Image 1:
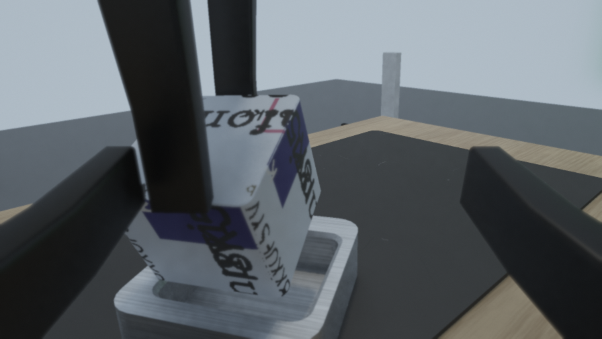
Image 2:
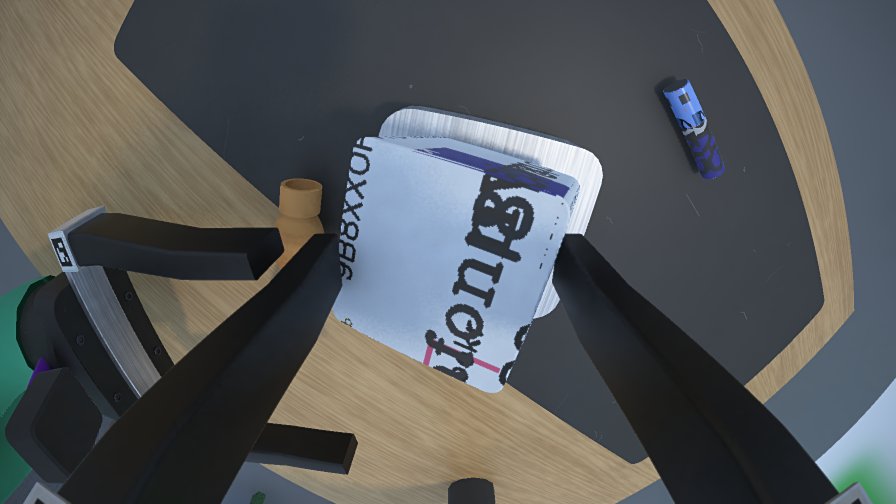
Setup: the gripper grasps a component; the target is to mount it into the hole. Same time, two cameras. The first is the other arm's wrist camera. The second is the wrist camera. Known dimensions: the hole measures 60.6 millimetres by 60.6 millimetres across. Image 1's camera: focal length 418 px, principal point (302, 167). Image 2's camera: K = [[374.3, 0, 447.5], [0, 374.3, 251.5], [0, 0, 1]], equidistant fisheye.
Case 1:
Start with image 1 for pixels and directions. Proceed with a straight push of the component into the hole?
No. Tilt the component's tail end 13° right and 20° away from the camera, pivoting on its leading end. Shift the component 4 mm right and 6 mm towards the camera. Then slide it straight in.
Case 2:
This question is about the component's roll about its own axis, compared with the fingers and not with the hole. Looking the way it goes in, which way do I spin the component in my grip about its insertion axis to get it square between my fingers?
Counterclockwise
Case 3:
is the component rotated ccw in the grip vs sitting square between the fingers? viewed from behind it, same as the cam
no
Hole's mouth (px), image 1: (255, 261)
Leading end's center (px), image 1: (242, 230)
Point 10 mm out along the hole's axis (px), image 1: (254, 240)
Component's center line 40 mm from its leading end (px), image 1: (211, 160)
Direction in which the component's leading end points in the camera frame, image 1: [0.19, 0.74, 0.65]
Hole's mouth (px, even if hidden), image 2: (470, 230)
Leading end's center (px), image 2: (484, 228)
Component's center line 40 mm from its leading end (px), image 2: (442, 260)
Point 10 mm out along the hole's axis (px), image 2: (472, 240)
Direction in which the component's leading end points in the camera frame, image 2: [0.38, -0.27, 0.88]
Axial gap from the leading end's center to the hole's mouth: 12 mm
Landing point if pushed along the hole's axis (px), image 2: (481, 217)
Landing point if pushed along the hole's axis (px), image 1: (245, 255)
